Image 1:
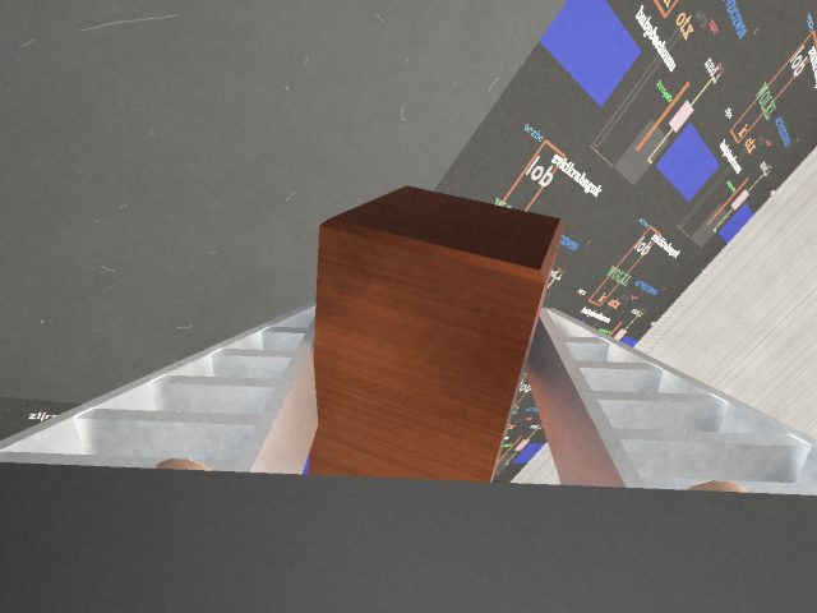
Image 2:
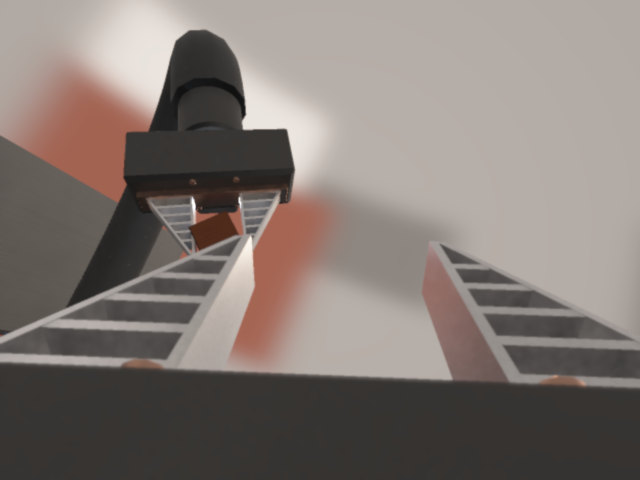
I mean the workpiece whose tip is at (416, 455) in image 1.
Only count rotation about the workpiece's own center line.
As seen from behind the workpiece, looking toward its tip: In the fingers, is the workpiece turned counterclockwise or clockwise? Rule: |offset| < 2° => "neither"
Clockwise

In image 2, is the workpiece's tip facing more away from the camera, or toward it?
Toward
